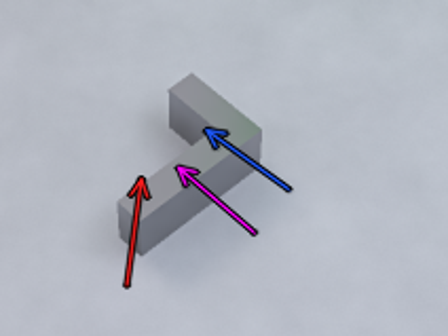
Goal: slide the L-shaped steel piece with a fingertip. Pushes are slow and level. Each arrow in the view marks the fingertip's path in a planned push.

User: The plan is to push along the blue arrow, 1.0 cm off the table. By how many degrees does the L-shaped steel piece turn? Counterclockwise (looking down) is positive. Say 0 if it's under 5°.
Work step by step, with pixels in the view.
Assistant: The push goes from [288, 189] to [207, 130].
In the view, it goes mostly left.
The center of mass is at [194, 163]. Projected to the push's height, it's at [194, 169].
The push's line passes above the center of mass.
Pushing left, above the center of mass, turns it counterclockwise.
Answer: 42
